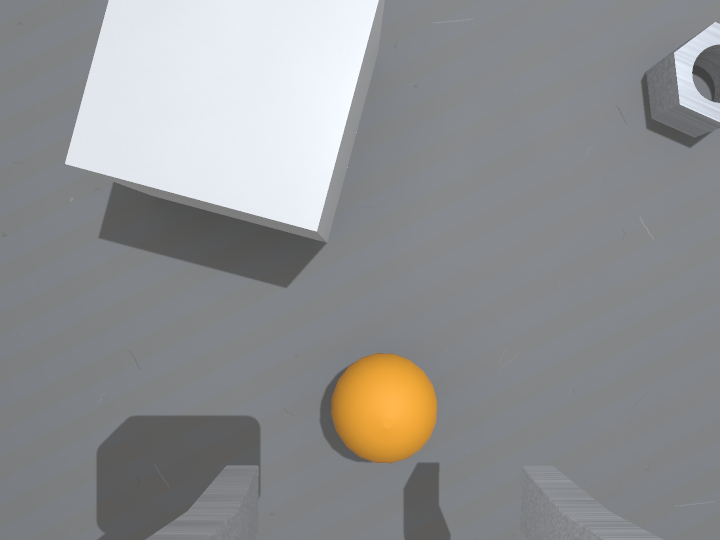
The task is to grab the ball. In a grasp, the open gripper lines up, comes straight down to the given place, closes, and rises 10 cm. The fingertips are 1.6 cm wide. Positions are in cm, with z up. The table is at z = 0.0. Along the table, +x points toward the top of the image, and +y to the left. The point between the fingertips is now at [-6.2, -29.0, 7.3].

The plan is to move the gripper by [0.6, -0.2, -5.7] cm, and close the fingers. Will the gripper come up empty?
No

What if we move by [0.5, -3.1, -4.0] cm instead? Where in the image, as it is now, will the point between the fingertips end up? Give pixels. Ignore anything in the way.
[476, 423]

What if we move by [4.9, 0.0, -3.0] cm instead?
[382, 288]

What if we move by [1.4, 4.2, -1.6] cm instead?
[230, 421]

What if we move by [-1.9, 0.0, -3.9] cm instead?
[380, 501]
